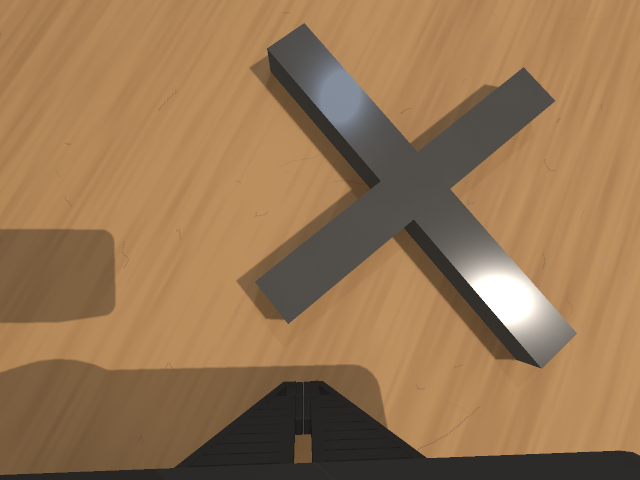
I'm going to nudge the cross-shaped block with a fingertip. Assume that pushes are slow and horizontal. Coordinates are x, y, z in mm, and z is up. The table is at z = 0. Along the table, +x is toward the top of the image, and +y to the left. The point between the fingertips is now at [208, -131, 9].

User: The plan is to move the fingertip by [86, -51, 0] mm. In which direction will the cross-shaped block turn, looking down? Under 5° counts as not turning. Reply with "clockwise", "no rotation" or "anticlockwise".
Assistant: no rotation

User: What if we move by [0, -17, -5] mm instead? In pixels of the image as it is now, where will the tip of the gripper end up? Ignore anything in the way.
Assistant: [346, 383]

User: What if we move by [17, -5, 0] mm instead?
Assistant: [317, 341]

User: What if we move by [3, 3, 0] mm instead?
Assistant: [294, 381]

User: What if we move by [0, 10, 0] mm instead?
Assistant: [274, 389]

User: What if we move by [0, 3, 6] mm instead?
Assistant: [294, 394]
